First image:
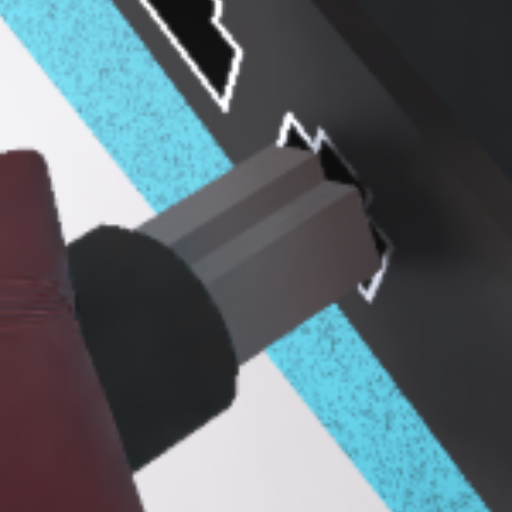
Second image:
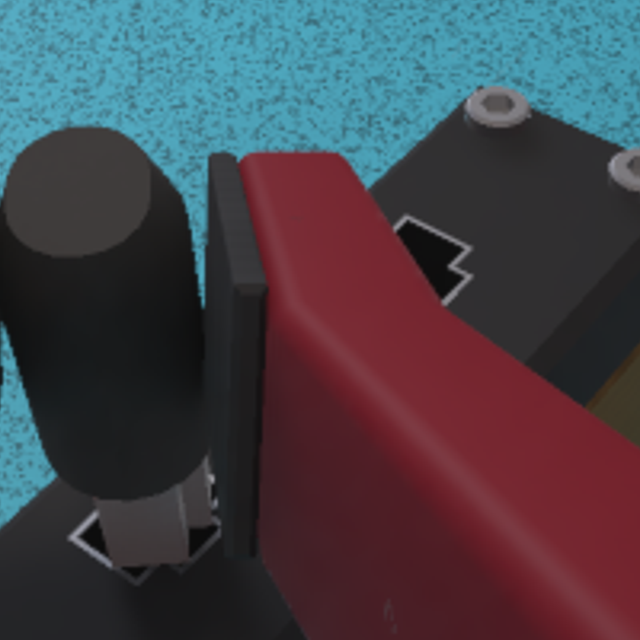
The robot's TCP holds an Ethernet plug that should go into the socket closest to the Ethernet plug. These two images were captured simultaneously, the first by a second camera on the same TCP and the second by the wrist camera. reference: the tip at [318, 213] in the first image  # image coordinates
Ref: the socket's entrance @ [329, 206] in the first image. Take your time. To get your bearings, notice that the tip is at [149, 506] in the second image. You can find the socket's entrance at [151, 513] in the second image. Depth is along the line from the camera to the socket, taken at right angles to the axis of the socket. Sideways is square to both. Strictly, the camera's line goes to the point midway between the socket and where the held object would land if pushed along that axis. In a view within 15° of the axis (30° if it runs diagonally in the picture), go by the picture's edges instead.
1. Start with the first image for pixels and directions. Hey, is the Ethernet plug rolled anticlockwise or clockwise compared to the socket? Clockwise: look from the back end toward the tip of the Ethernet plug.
anticlockwise
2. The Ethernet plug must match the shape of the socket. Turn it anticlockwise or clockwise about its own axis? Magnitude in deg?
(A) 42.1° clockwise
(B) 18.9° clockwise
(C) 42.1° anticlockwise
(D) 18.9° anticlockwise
A
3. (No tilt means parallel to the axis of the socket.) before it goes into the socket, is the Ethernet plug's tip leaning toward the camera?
no
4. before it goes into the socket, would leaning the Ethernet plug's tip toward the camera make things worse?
no
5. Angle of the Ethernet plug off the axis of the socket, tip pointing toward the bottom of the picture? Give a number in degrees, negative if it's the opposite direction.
-5.7
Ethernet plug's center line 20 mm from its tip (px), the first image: [109, 348]
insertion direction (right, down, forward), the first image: [0.87, -0.34, 0.35]
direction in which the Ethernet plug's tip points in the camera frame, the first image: [0.80, -0.39, 0.45]
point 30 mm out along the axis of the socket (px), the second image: [127, 275]
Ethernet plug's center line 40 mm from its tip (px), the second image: [83, 216]
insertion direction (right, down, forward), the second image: [0.08, 0.70, 0.71]
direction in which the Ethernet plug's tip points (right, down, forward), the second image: [0.13, 0.61, 0.78]
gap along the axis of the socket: 1.0 mm
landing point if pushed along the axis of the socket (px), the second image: [149, 513]
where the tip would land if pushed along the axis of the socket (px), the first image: [329, 207]
